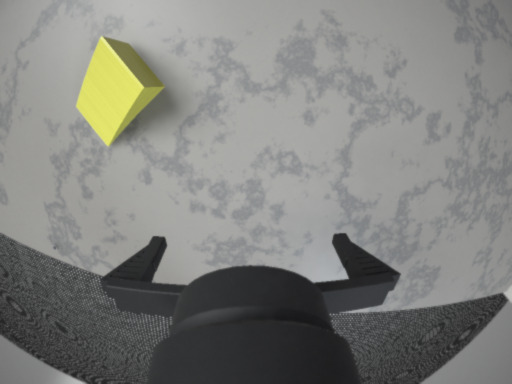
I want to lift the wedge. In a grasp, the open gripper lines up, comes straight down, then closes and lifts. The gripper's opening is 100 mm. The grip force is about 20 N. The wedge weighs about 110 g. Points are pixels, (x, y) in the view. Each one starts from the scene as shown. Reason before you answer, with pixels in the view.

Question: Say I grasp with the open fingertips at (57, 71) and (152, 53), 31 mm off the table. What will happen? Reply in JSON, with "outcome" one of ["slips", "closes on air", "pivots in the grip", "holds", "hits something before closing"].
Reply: Way in: clear.
The fingers overlap it by 16 mm from their tips.
They meet a corner or a slope.
That's too steep for friction to hold.
Answer: {"outcome": "slips"}

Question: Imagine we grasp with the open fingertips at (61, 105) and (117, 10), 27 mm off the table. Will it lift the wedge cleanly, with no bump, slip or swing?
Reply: Way in: clear.
Between the pads: nothing. They close 8 mm to the side of it.
Answer: No.
